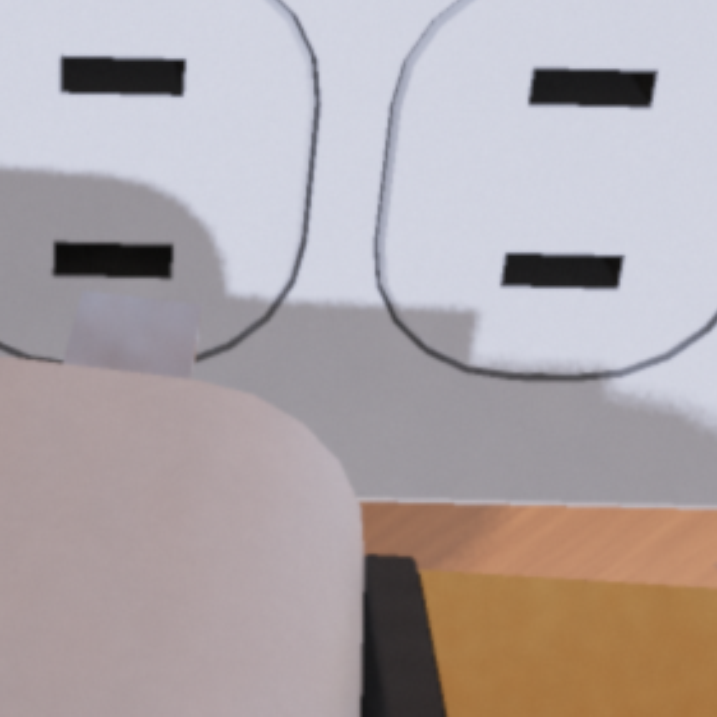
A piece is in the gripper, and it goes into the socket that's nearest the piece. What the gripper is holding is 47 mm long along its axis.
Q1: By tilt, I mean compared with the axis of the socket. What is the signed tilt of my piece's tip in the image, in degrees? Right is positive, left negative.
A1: 9°
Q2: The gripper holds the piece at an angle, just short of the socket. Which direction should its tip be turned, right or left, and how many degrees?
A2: Left, 9 degrees
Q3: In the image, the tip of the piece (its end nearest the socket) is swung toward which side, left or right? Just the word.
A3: right
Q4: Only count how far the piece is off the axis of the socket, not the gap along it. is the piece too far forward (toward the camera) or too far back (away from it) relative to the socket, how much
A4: too far back, 5.3 mm
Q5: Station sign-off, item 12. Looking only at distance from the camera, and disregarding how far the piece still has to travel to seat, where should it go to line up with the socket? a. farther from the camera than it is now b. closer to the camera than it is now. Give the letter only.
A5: b
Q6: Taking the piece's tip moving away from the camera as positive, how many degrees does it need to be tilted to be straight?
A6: -4°
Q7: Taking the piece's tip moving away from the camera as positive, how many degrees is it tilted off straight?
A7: 4°
